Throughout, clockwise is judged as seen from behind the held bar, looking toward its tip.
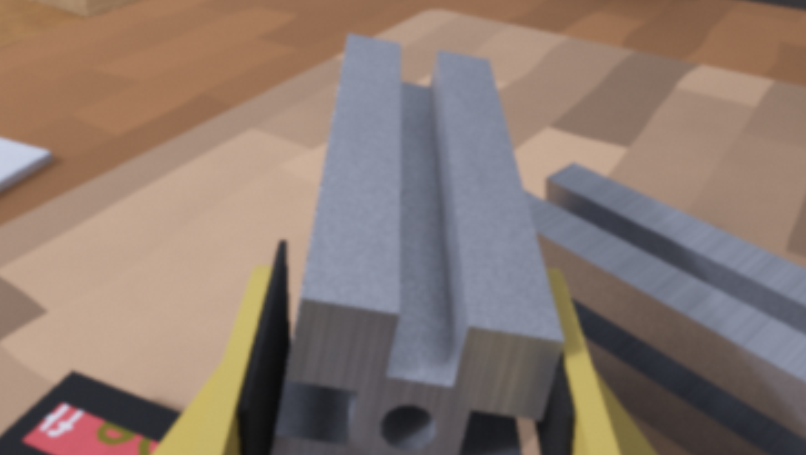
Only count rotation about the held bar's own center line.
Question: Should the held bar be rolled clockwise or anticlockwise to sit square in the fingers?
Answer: anticlockwise
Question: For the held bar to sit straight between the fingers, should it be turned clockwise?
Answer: no
